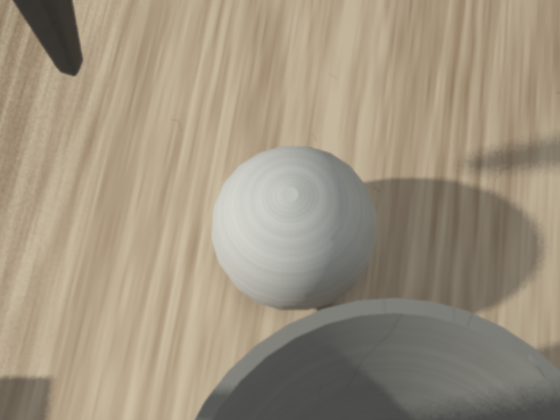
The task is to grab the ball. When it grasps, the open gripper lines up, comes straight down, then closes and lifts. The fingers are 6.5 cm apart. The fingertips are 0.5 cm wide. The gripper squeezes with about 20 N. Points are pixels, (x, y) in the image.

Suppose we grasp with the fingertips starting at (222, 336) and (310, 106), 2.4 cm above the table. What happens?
It's held firmly, and lifts cleanly.
